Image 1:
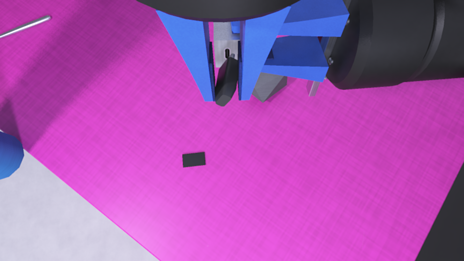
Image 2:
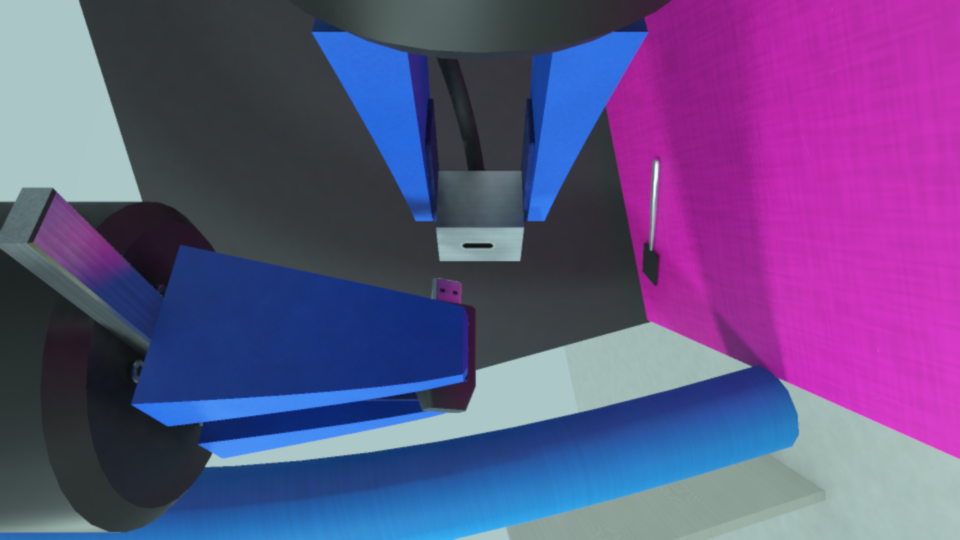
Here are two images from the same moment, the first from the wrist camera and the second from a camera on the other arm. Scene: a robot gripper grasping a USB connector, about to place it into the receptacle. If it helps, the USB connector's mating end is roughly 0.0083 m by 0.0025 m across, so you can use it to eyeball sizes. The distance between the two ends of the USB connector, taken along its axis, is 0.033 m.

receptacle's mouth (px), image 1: (227, 53)
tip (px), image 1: (230, 57)
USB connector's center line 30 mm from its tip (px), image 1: (224, 95)
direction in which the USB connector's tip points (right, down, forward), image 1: [0.12, -0.84, 0.53]
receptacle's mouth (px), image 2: (477, 245)
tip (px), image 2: (446, 281)
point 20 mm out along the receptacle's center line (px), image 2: (477, 310)
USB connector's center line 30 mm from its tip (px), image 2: (444, 396)
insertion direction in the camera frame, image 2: [0.00, -0.86, 0.51]
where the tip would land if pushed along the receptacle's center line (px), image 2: (448, 242)
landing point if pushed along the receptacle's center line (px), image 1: (229, 43)
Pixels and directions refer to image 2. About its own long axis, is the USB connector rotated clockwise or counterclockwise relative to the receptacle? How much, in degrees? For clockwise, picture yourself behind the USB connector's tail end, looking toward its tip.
clockwise, 30 degrees
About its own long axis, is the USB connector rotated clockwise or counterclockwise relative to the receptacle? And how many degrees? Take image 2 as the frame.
clockwise, 30 degrees
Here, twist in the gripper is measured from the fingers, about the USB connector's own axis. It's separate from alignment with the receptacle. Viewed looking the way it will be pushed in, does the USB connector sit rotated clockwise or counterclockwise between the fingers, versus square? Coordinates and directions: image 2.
clockwise
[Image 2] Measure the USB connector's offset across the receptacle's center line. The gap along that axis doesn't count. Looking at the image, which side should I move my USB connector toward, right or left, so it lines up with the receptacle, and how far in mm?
Right, 8.2 mm
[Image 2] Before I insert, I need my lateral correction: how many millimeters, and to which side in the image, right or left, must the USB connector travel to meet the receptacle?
8.2 mm, right
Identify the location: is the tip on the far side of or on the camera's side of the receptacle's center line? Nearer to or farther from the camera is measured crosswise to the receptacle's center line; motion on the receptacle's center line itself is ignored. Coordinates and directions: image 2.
camera's side
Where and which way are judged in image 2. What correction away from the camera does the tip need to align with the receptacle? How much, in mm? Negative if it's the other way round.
1.5
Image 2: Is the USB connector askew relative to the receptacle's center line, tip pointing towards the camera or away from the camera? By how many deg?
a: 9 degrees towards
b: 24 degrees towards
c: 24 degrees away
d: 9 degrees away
a
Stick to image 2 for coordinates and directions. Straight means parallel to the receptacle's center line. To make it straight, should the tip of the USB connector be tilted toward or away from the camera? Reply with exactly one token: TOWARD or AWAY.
AWAY
